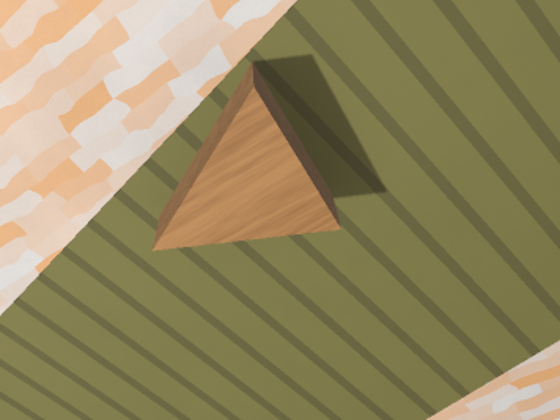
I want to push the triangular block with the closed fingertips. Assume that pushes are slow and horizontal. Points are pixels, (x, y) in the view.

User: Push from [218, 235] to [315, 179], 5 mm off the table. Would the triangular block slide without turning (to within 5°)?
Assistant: No.

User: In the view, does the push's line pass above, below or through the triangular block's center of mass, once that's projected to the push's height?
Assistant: Below it

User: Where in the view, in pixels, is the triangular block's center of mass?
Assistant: [247, 177]

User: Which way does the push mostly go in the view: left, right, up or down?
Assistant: right
